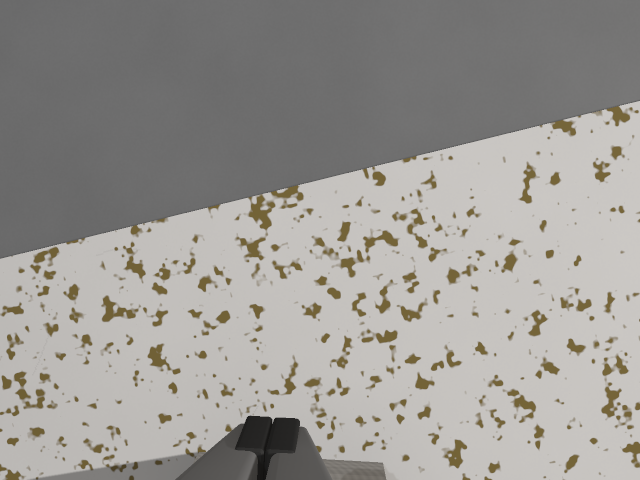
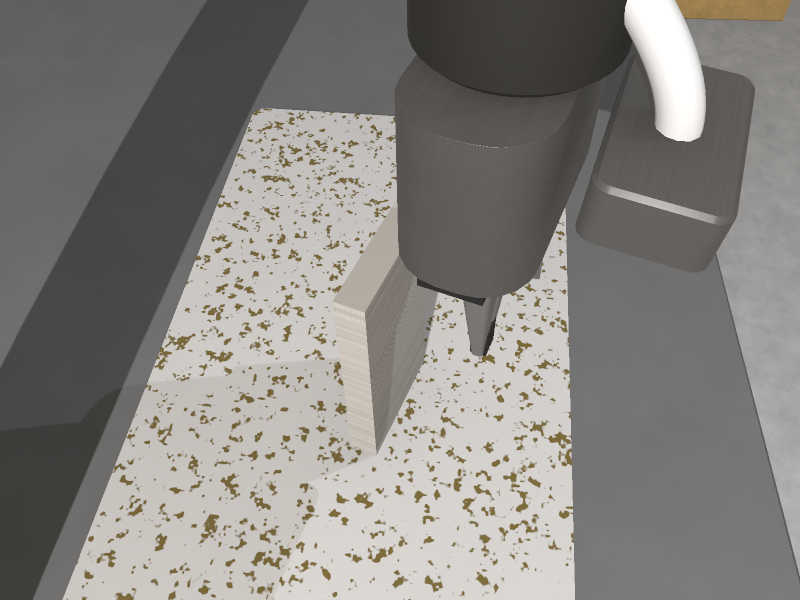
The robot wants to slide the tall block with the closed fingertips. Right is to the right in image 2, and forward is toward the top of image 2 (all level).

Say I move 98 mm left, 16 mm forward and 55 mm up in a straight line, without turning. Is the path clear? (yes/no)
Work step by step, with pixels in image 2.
Path of the gripper's tip: (481, 344) to (259, 242)
Height above the table: 82 mm to 137 mm
After 46 mm, a finger hits the tall block at (384, 310).
Answer: no
